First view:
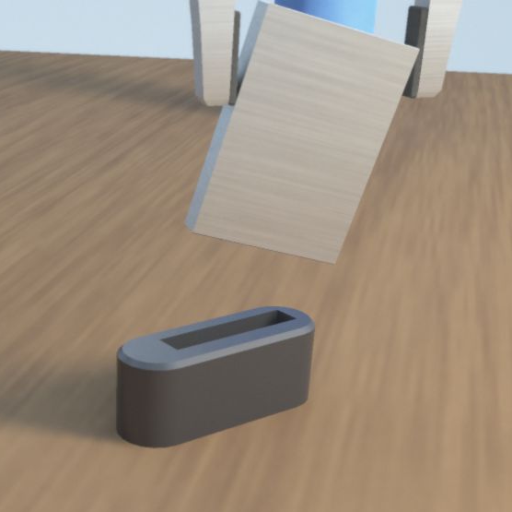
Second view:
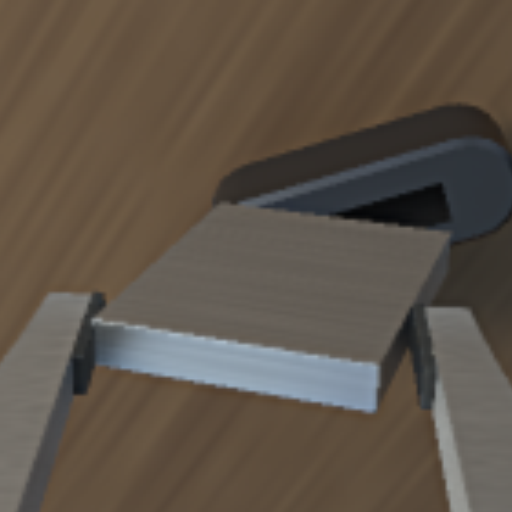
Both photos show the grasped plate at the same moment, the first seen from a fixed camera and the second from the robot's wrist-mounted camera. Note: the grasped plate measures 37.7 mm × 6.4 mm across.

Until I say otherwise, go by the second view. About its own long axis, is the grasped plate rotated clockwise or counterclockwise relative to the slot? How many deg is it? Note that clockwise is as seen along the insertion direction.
clockwise, 19°

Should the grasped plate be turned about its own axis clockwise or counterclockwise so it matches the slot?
counterclockwise

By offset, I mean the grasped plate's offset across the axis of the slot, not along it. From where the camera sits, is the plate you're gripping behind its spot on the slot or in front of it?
In front

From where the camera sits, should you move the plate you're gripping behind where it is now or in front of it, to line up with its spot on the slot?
Behind

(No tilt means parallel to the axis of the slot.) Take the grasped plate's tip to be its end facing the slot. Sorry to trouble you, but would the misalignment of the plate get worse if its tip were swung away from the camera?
Yes

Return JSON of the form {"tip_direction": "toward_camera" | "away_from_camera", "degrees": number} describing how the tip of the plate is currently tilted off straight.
{"tip_direction": "away_from_camera", "degrees": 4}

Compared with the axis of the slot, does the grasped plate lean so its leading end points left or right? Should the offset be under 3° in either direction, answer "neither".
right

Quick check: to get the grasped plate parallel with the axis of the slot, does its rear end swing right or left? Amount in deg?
right, 15°
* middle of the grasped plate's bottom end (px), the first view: [260, 245]
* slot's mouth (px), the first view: [229, 328]
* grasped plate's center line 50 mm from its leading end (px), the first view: [337, 31]
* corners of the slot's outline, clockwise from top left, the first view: [159, 339], [277, 309], [297, 318], [177, 350]
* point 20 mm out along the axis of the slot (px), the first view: [234, 253]
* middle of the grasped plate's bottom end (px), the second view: [331, 236]
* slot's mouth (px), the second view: [341, 231]
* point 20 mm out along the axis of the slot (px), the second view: [345, 276]
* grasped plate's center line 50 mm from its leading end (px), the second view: [233, 360]
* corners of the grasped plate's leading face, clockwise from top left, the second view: [220, 202], [451, 232], [447, 271], [219, 239]
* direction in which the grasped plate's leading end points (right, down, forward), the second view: [0.32, -0.38, 0.87]
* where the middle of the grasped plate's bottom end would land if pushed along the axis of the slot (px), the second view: [328, 183]
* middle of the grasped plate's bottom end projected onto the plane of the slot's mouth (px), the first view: [253, 341]
